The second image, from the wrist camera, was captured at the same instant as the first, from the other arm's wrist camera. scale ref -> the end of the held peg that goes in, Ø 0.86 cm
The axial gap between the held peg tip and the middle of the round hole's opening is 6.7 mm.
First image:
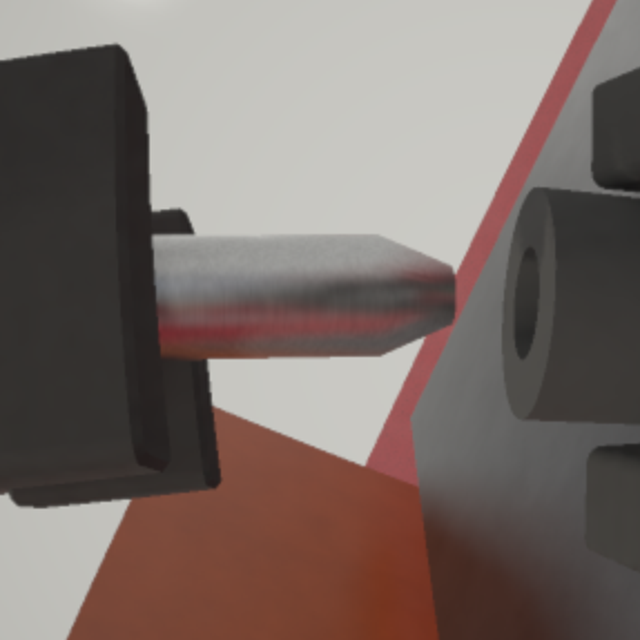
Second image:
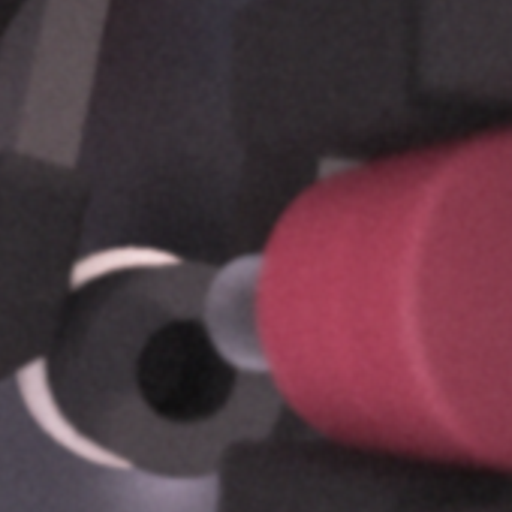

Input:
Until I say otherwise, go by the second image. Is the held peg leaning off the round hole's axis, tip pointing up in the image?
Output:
no
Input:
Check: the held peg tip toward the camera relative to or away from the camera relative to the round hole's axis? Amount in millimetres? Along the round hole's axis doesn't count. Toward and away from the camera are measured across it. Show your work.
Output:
The second image: tip at (229, 314), round hole at (187, 371)
The first image: tip at (450, 295), round hole at (525, 303)
Let g be the gap along the axis, d the offset away from the second image's camera, and s the offset downward in the second image
s ≈ -5.1 mm
In the second image it looks 2.2 mm out along the axis: 0.31 g + 0.95 d + 0.08 s = 2.2
In the first image it looks 5.4 mm out along the axis: 0.98 g - 0.03 d + 0.21 s = 5.4
Solving: g = 6.6 mm, d = 0.6 mm
So: away, 0.6 mm
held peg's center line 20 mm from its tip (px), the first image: (167, 297)
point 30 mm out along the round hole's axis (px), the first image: (141, 276)
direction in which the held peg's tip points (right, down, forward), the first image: [0.96, -0.01, 0.28]
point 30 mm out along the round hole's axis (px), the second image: (338, 406)
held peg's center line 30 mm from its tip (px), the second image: (453, 303)
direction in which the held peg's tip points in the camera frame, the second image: [-0.32, 0.01, 0.95]
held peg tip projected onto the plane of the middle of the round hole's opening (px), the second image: (202, 312)
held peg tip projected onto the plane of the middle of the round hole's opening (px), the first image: (540, 301)
